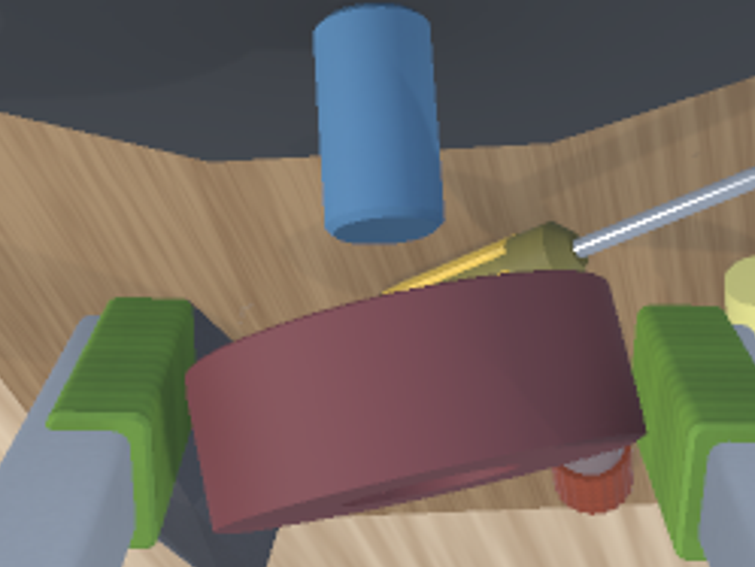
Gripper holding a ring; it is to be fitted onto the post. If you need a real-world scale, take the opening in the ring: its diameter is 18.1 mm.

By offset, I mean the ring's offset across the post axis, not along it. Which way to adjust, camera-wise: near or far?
Far.

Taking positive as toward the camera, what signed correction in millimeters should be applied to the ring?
-3.1 mm

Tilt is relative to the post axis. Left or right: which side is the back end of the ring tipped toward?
Right

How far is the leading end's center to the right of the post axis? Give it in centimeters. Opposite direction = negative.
0.03

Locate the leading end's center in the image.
(395, 335)

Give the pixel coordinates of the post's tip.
(385, 231)

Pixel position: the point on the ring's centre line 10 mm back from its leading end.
(417, 432)

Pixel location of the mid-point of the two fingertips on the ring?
(412, 360)

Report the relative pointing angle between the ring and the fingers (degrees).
57.2

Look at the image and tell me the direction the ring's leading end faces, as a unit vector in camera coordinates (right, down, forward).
[-0.21, -0.96, 0.18]

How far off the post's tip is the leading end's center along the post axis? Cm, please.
1.17 cm

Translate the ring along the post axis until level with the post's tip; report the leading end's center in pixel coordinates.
(387, 223)

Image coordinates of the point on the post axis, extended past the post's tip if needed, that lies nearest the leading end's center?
(393, 341)

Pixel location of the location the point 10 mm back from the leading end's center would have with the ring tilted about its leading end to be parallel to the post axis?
(402, 434)
